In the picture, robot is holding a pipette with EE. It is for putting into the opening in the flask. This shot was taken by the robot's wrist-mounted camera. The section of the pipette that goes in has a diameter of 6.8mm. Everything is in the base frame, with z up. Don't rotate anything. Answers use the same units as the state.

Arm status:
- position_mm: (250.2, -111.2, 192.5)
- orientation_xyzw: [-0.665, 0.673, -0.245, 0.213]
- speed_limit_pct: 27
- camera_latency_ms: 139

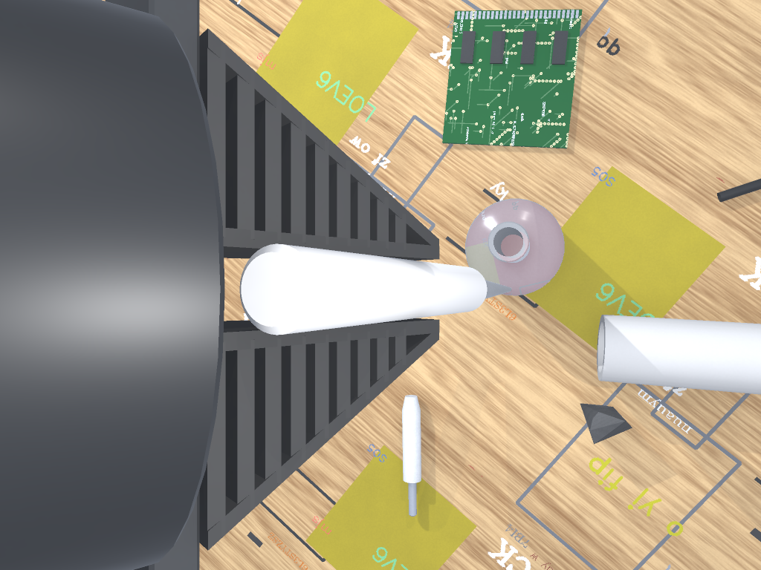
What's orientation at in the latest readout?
[-0.665, 0.673, -0.245, 0.213]
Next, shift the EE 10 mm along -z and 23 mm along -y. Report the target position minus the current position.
(0.0, -23.0, -10.0)
